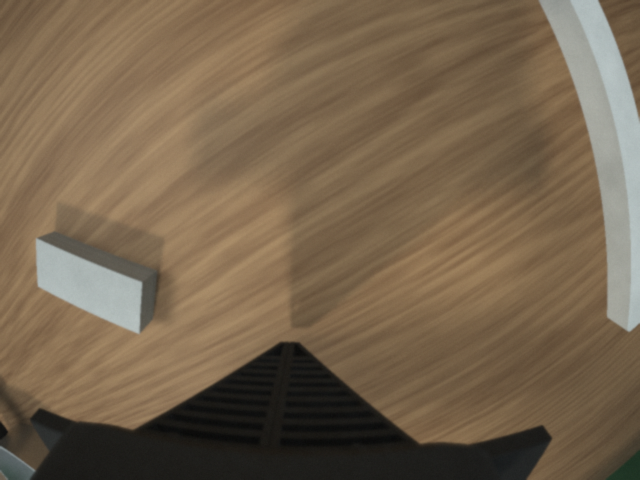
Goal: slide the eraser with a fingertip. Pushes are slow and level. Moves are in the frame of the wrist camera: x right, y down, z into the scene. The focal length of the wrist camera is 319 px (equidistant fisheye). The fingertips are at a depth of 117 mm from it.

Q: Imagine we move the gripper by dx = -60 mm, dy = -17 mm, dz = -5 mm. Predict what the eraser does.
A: It slides along with almost no turn.
